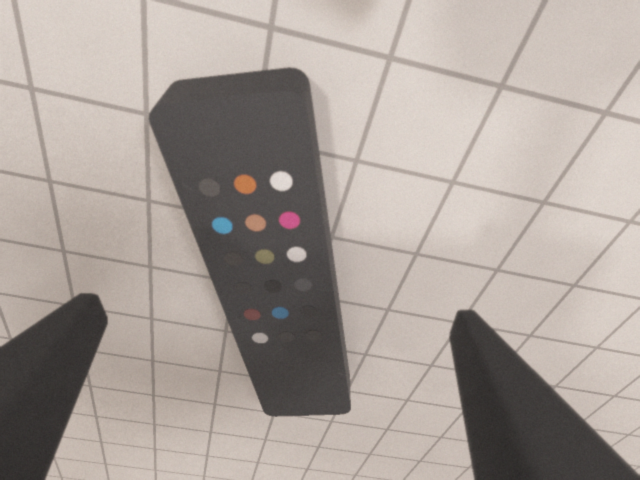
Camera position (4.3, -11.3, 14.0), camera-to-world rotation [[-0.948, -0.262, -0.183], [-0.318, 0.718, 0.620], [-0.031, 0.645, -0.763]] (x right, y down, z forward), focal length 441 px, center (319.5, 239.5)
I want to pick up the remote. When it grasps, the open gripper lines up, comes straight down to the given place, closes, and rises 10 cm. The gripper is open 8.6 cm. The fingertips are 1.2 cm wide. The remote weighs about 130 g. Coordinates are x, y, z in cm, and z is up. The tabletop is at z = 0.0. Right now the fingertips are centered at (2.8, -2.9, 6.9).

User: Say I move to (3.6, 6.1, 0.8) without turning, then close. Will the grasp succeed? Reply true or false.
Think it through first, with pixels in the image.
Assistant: Open fingertips: (135, 322) and (315, 330)
Their height above the table: 0.8 cm
Way in: a finger hits the remote at (314, 354).
Answer: false

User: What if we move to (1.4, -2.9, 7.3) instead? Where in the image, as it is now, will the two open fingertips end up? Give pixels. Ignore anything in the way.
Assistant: (154, 333) and (506, 348)

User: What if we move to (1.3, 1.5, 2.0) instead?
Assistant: (190, 291) and (406, 300)

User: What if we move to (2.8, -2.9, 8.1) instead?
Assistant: (81, 347) and (464, 364)

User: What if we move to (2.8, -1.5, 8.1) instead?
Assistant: (83, 377) and (433, 392)

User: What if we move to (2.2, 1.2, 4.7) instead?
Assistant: (144, 334) and (393, 345)
